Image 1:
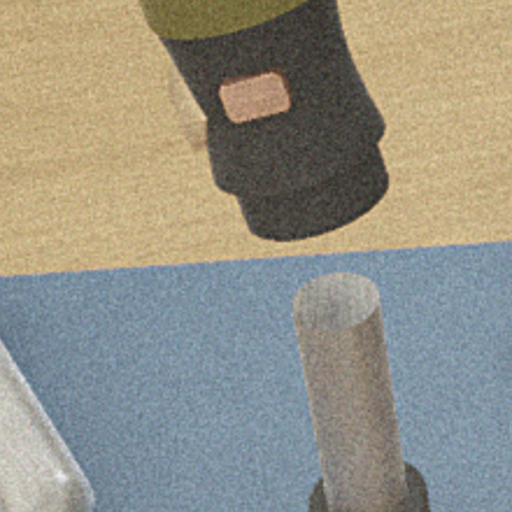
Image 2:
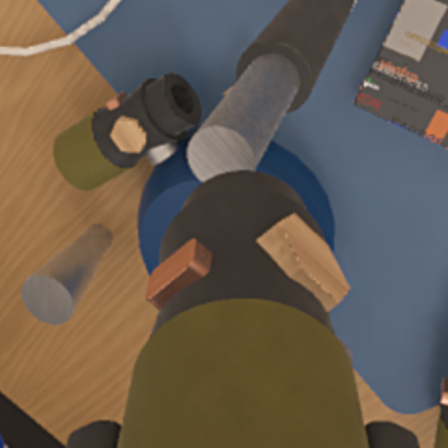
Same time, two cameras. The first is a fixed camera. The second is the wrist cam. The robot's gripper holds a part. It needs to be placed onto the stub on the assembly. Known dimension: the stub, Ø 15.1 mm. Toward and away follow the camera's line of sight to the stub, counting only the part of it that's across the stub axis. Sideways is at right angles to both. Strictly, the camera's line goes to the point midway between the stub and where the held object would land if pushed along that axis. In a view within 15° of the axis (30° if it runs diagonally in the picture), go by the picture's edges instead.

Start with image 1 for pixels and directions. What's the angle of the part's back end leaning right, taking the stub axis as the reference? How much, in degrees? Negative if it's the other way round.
-10
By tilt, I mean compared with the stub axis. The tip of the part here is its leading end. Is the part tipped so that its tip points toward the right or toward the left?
Its tip points toward the right.
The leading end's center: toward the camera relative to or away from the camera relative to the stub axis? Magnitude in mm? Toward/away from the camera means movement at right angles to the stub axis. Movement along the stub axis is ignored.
away, 11.5 mm
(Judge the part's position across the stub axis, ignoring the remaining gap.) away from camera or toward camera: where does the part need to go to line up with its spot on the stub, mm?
toward camera, 11.5 mm
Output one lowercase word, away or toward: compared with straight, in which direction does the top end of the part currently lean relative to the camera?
away
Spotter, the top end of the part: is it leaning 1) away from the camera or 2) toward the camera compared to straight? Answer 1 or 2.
1
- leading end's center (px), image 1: [319, 201]
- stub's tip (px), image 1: [335, 301]
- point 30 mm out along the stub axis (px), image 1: [313, 166]
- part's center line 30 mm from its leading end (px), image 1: [263, 52]
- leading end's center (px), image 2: [243, 227]
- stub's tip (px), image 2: [220, 158]
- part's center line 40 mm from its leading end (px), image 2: [243, 385]
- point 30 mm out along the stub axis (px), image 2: [169, 235]
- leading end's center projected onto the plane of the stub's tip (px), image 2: [260, 193]
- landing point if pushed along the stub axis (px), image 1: [328, 259]
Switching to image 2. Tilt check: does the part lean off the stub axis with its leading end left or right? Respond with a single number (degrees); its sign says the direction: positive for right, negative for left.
-14
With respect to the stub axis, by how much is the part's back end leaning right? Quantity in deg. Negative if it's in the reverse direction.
14
